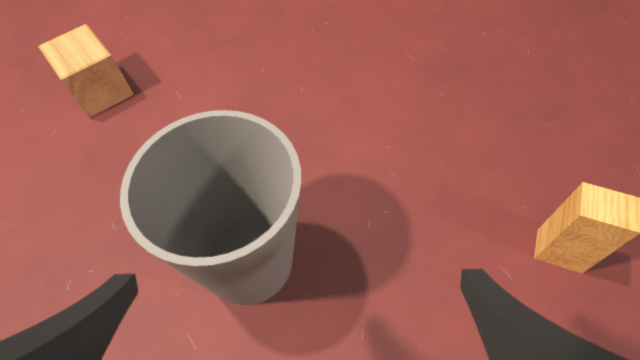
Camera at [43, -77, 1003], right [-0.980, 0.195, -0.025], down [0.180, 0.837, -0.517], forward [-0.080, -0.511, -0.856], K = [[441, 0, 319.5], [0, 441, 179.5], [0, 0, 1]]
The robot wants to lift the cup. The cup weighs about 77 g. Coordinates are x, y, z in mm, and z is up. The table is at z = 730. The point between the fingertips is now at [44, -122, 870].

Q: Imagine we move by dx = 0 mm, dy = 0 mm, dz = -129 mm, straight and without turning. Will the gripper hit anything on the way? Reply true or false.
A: false

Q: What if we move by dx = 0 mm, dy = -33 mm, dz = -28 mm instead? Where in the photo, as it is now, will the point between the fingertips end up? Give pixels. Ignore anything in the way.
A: [288, 223]

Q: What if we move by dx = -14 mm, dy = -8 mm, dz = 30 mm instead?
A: [336, 205]

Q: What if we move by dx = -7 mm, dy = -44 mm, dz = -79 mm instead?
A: [306, 245]
